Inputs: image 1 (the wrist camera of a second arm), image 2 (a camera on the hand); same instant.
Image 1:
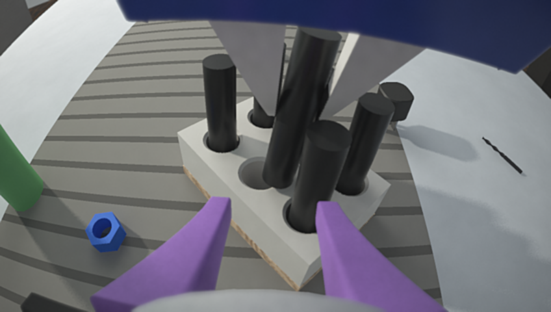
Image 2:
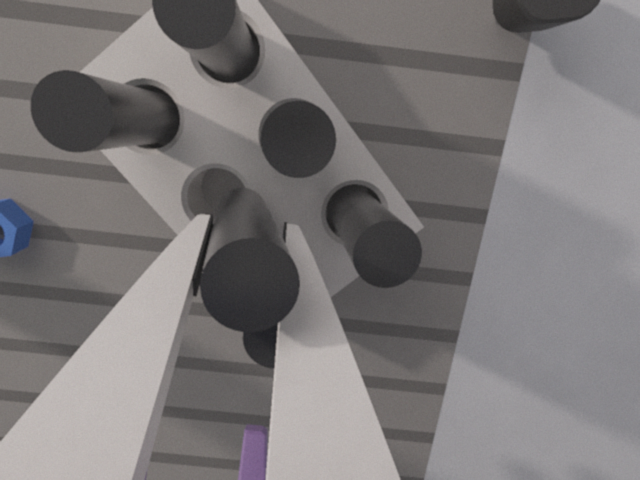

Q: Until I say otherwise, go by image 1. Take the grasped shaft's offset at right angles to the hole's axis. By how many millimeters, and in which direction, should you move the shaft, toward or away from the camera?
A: 3.6 mm away from the camera
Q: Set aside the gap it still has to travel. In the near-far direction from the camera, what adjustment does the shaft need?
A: Move it farther from the camera.
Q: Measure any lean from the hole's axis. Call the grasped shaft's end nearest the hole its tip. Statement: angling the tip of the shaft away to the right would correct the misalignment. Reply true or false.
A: true
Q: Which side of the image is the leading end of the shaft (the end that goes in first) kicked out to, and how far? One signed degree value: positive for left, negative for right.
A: 6°
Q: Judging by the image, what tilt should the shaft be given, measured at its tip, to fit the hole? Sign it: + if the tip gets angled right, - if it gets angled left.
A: 6°
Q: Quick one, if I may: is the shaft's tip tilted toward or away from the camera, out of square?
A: Toward
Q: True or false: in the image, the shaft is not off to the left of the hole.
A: True
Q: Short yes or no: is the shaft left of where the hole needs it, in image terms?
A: No
